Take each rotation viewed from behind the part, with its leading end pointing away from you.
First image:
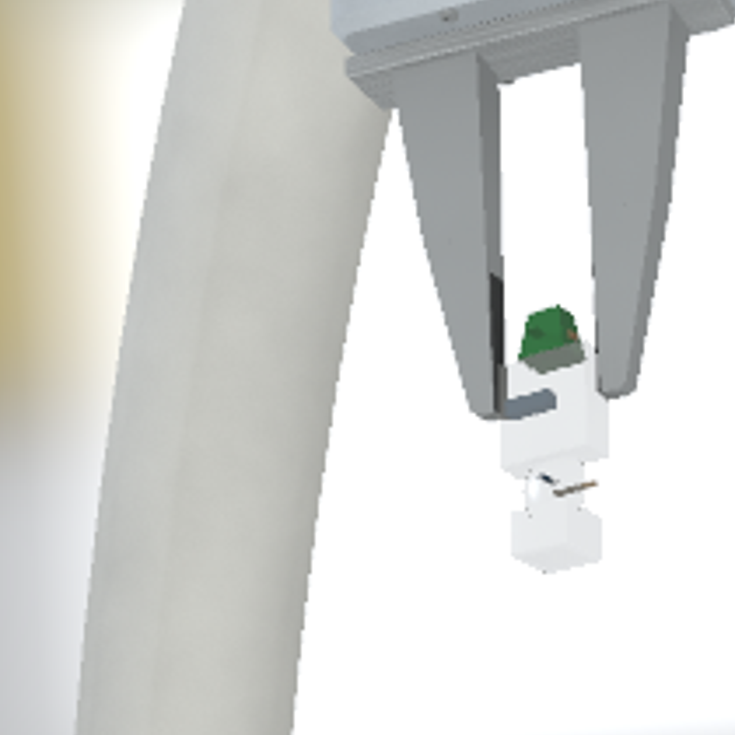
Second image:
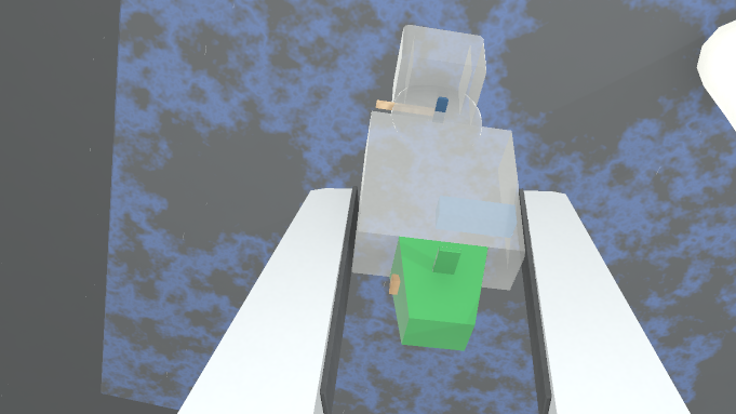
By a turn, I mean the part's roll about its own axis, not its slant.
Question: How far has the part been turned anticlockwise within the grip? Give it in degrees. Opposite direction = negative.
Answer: -10
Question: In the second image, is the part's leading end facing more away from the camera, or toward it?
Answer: away
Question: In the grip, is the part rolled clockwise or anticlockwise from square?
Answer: clockwise
